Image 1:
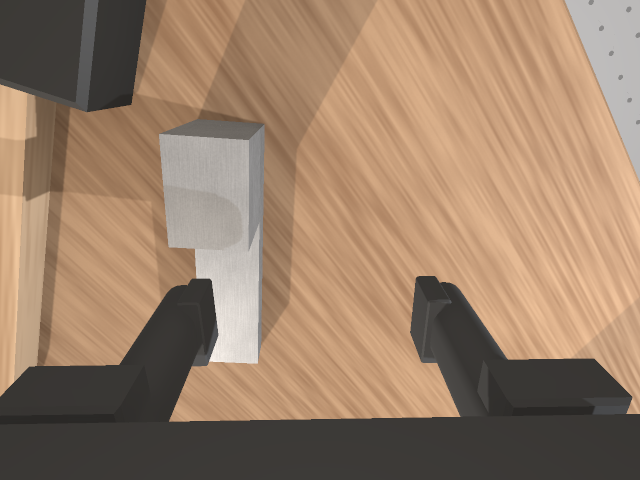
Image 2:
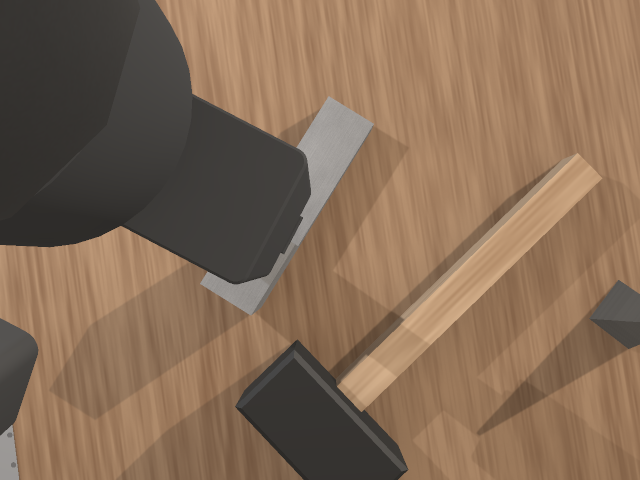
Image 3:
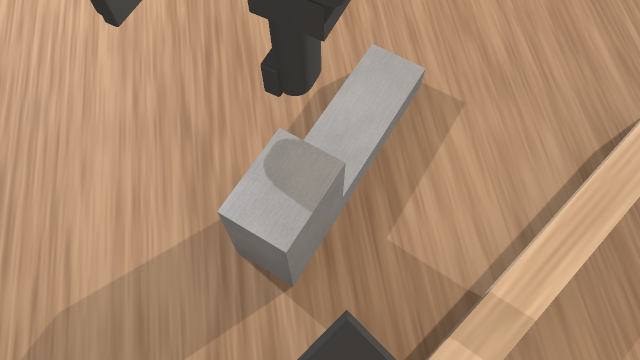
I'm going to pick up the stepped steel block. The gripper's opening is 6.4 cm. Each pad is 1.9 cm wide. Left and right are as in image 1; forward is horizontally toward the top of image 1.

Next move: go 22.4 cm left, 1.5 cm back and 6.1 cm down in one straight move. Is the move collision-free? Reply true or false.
true
